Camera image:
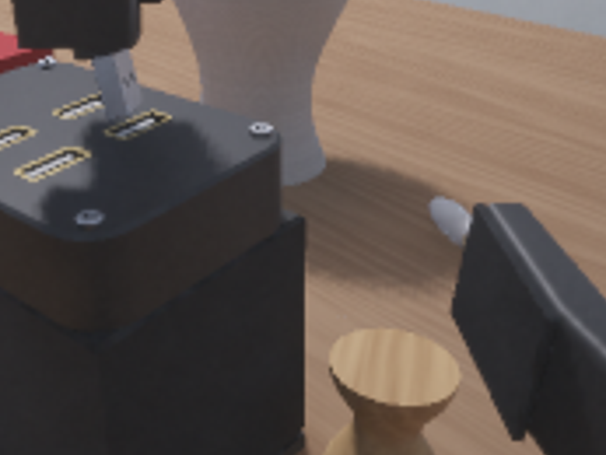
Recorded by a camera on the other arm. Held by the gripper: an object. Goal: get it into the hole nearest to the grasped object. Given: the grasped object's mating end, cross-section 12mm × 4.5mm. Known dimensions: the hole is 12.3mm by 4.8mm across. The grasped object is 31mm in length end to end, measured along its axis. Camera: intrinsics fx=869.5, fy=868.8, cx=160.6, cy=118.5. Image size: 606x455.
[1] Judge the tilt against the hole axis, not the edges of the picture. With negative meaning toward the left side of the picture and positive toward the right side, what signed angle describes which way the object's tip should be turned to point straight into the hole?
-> -11°

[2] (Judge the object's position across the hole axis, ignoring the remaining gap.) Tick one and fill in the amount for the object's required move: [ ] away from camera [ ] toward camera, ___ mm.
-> Away from camera, 3.0 mm

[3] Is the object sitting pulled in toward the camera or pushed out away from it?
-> Pulled in toward the camera, 3.0 mm.

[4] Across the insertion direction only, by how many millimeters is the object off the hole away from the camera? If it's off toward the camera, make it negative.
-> -3.0 mm

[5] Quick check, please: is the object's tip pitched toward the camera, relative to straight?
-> Yes

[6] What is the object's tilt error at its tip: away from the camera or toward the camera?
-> The tip is off by 12° toward the camera.

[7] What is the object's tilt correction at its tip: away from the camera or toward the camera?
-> The tip needs 12° away from the camera.

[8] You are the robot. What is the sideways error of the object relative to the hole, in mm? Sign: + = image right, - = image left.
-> -2.2 mm

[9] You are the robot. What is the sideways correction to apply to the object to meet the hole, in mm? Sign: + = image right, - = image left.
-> +2.2 mm

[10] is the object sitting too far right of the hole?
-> no
